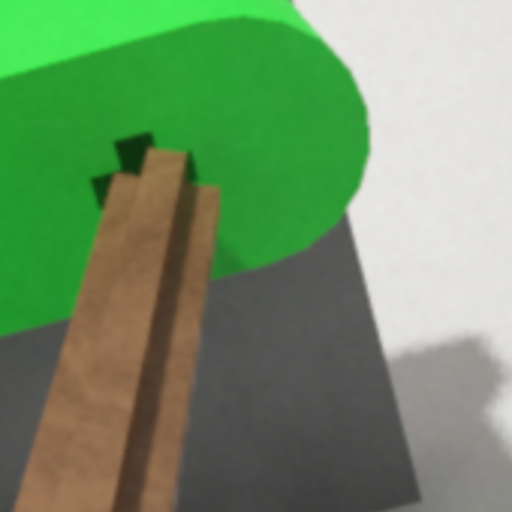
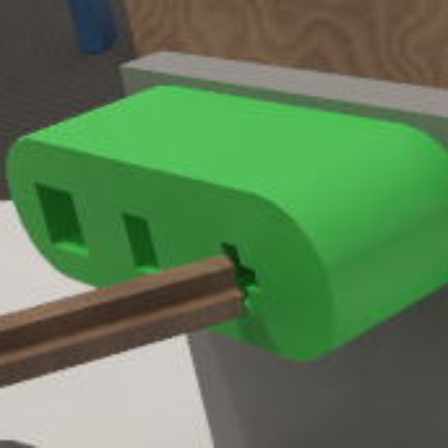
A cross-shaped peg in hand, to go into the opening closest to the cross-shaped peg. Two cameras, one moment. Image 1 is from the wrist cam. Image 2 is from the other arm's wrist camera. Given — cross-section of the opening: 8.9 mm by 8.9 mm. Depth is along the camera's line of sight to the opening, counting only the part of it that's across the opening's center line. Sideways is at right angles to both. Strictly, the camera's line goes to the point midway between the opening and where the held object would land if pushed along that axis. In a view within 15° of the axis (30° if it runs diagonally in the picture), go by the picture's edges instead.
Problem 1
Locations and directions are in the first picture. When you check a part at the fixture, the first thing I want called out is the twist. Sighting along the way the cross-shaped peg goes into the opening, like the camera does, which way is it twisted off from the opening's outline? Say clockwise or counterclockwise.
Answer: clockwise

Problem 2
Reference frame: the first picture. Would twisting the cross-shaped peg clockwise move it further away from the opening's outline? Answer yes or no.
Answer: Yes

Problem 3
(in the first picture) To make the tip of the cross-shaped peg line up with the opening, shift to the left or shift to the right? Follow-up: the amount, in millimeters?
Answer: left, 1.3 mm

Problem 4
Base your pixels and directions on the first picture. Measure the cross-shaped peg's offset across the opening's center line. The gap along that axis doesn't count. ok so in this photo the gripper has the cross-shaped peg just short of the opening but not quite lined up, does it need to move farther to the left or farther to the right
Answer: farther to the left

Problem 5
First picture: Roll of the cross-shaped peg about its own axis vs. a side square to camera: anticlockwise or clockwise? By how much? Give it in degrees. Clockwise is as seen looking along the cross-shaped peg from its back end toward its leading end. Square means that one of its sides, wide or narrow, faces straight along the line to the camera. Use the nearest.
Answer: anticlockwise, 10 deg

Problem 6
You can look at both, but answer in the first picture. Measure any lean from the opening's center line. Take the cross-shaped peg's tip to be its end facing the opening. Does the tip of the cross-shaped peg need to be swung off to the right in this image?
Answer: No.

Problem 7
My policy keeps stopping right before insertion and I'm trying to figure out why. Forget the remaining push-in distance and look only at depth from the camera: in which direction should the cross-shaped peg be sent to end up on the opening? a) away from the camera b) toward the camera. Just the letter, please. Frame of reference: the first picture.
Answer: b

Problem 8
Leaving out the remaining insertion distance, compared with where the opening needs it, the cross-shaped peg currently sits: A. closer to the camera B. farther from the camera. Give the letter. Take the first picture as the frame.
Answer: B
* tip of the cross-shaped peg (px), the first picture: (167,193)
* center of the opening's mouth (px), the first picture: (145,181)
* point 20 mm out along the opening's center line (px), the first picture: (205,322)
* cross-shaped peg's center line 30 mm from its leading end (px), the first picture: (111,442)
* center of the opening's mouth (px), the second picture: (235,274)
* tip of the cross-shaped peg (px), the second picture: (234,285)
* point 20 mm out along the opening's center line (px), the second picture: (110,337)
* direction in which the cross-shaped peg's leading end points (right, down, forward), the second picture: [0.89, -0.28, 0.36]
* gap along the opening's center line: 1.5 mm
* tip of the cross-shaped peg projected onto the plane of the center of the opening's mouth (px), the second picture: (242,281)
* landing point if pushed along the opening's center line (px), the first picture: (163,184)

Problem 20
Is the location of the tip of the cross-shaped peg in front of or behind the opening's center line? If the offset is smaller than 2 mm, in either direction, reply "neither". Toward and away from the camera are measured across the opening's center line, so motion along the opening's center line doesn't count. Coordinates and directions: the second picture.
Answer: neither

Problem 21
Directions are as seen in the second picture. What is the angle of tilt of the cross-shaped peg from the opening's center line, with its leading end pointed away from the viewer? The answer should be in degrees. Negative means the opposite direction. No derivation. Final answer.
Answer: -16

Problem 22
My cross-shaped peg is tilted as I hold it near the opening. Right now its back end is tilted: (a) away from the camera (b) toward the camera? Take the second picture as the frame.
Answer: a
